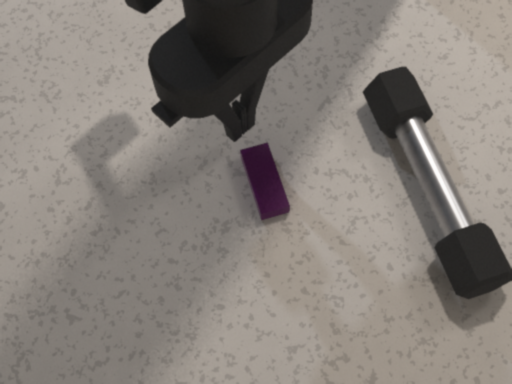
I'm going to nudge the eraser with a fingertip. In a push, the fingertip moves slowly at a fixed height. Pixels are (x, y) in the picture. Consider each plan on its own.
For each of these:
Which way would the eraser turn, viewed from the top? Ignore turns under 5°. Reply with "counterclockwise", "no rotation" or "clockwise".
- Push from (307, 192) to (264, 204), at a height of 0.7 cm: clockwise
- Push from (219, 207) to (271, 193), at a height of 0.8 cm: counterclockwise
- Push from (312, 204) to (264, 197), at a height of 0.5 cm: clockwise
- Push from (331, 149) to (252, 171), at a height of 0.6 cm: counterclockwise
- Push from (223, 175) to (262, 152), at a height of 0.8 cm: clockwise
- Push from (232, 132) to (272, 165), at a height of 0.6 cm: clockwise
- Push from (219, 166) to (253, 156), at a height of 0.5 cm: clockwise
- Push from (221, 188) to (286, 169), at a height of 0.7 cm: clockwise
